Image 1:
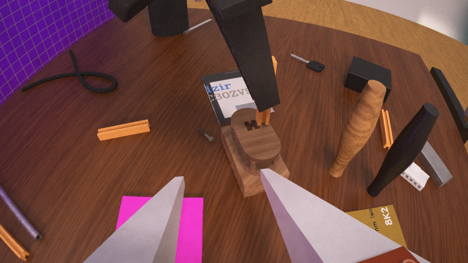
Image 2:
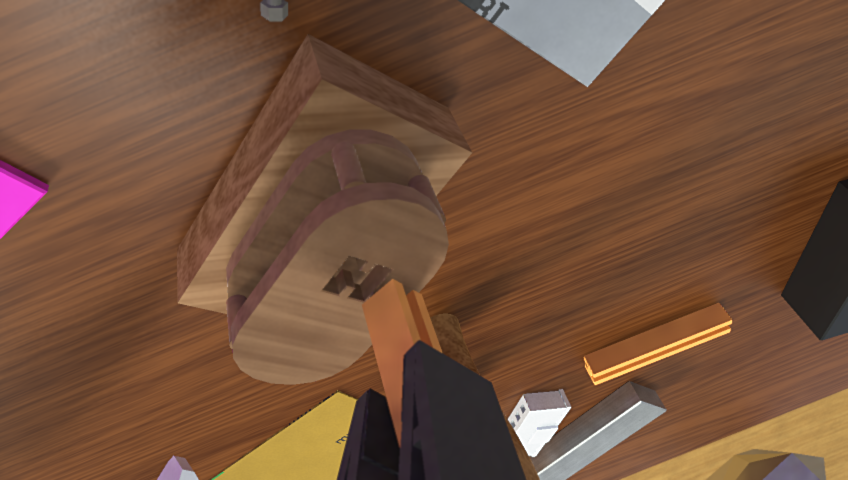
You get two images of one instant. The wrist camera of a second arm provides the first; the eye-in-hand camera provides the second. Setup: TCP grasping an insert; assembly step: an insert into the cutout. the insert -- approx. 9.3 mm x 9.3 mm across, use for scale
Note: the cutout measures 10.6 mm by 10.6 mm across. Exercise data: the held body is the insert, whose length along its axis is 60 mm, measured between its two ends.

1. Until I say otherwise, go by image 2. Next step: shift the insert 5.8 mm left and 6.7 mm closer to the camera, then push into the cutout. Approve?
No. Turn the insert 11° counterclockwise, as seen from its tail end. Then make that move, and guide it straight in.
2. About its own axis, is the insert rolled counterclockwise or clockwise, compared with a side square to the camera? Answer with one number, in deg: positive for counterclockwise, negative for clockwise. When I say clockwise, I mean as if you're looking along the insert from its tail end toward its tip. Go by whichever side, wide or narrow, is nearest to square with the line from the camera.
33
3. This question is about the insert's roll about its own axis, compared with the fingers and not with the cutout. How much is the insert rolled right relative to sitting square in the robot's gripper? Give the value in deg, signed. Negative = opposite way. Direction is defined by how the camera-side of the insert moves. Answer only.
9
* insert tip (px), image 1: (261, 121)
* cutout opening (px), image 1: (251, 124)
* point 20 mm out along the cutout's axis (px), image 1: (253, 106)
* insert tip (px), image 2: (391, 298)
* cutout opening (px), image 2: (357, 280)
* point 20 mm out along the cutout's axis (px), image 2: (378, 358)
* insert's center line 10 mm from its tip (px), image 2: (403, 335)
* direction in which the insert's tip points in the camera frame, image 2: [-0.27, -0.69, 0.68]
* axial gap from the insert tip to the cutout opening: 1.9 mm
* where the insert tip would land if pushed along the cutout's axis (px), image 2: (389, 292)
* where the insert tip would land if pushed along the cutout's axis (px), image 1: (261, 123)
